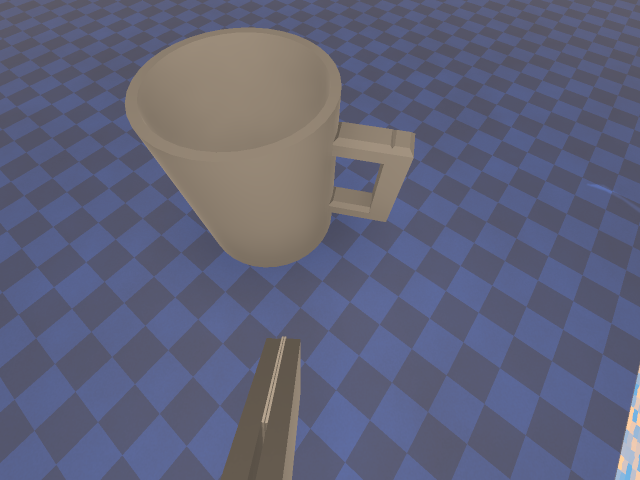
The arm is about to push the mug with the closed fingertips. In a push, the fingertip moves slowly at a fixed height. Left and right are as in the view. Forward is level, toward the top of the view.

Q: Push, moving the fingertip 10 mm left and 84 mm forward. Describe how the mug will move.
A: It slides along with almost no turn.

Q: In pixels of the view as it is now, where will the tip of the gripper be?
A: (275, 178)

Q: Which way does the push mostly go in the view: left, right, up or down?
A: up
